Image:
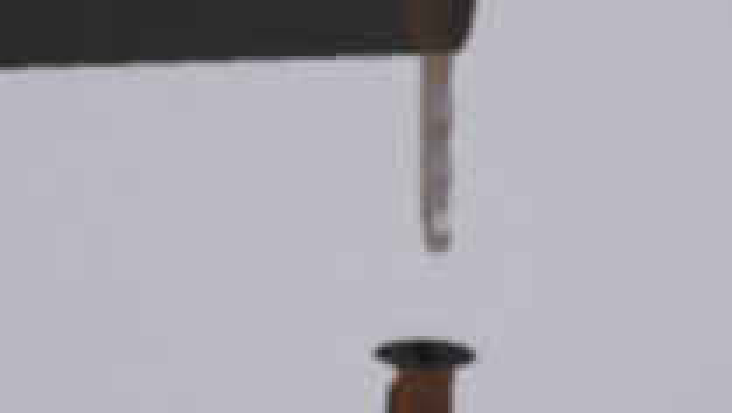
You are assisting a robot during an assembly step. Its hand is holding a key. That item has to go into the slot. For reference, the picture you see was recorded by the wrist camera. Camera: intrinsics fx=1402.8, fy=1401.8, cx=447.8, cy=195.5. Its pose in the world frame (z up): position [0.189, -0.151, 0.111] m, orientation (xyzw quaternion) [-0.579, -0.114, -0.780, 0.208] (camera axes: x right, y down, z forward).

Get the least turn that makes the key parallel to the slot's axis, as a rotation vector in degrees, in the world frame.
[2, 2, -2]

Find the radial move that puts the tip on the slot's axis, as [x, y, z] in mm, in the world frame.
[1.0, 0.8, -0.7]

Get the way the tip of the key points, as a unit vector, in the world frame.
[0.65, -0.76, 0.01]

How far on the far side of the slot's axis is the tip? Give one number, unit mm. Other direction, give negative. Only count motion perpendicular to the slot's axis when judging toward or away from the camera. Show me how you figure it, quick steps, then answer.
Tip at (437, 250), slot at (425, 354)
Gap along the axis ≈ 13.5 mm
Pushed straight in, it lands at (434, 356)
Its miss has a component of 2.4 px nearer to the camera
Scale that way ≈ 2.5 px/mm
Offset = 2.4 / 2.5 = 1.0 mm
So: -1.0

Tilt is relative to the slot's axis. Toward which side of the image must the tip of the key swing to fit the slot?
Left
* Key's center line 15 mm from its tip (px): (437, 129)
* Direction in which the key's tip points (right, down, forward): [0.00, 0.97, 0.24]
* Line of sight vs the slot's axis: 72 degrees
